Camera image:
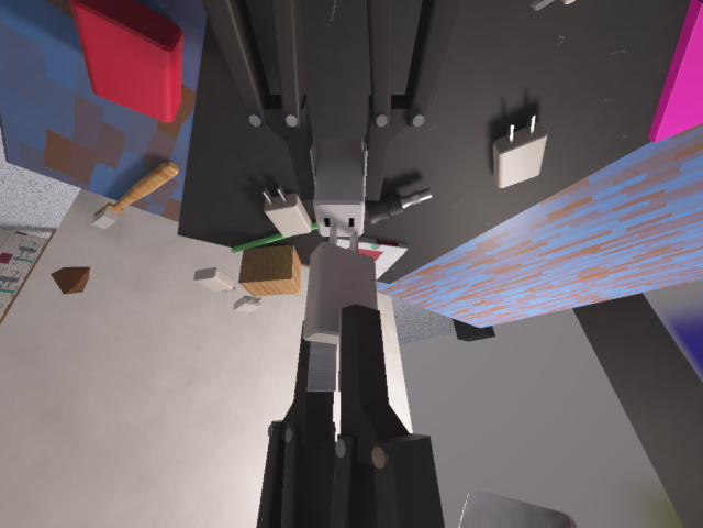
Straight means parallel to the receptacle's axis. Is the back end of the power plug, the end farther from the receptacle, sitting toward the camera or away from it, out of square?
Toward the camera

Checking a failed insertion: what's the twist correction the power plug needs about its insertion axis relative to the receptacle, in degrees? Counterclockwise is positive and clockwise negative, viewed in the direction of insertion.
31°

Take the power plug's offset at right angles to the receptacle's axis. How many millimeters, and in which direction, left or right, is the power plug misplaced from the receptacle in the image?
3 mm, right

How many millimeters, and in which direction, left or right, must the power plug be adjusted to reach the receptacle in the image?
3 mm, left

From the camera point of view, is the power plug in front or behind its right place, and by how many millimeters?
Behind, 6 mm

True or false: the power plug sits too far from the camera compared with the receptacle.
True

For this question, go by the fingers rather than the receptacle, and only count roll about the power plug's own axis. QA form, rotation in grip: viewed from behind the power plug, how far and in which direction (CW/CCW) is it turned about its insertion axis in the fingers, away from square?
12° CCW
